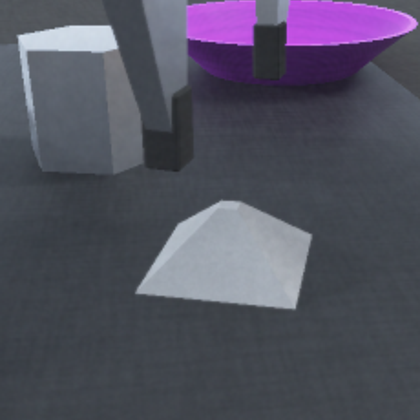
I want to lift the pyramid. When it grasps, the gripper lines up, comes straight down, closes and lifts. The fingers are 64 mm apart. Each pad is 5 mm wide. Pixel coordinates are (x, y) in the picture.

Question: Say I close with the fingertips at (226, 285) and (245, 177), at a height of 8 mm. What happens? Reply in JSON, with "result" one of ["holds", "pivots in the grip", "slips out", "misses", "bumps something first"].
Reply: {"result": "slips out"}
